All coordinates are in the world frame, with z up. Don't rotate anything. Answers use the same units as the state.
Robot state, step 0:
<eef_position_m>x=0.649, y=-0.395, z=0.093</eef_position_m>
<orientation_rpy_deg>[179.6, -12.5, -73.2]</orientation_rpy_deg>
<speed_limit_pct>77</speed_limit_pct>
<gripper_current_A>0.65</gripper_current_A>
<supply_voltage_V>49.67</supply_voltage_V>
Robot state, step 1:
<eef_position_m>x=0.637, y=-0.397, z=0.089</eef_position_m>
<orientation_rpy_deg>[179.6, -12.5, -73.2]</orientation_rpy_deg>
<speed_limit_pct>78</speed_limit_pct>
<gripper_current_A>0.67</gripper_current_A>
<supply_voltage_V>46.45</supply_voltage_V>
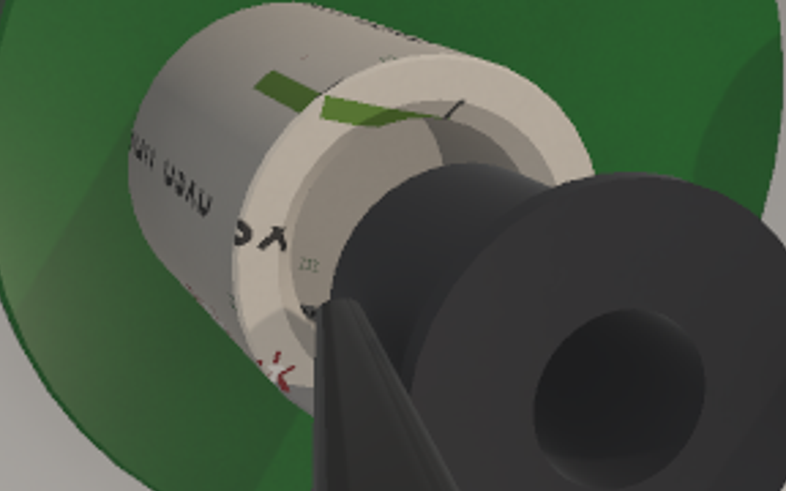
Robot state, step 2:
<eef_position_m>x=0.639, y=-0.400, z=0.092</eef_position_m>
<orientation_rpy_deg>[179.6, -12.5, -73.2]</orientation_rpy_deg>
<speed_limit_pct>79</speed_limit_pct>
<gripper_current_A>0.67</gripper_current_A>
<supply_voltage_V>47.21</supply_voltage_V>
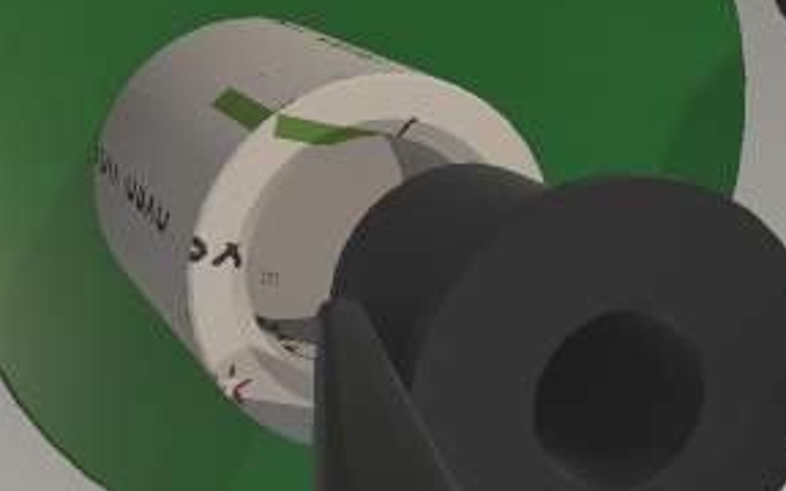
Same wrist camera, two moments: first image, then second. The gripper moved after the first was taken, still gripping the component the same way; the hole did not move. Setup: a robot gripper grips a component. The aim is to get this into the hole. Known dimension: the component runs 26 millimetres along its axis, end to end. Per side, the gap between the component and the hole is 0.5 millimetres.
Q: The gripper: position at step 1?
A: x=0.637, y=-0.397, z=0.089
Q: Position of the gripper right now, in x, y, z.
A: x=0.639, y=-0.400, z=0.092
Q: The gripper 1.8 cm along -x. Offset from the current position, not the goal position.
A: x=-0.018, y=0.000, z=0.000
